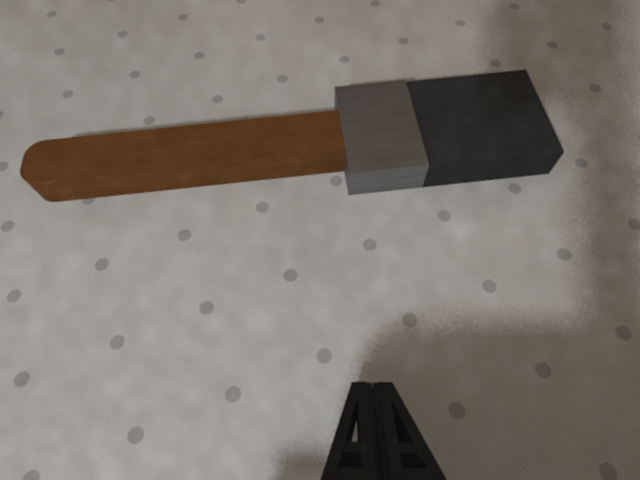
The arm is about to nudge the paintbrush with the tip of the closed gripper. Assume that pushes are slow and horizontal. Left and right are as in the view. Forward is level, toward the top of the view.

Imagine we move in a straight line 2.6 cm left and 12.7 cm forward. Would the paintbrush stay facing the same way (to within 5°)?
No

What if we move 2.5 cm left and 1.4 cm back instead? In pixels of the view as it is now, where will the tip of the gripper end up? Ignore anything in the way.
[274, 448]
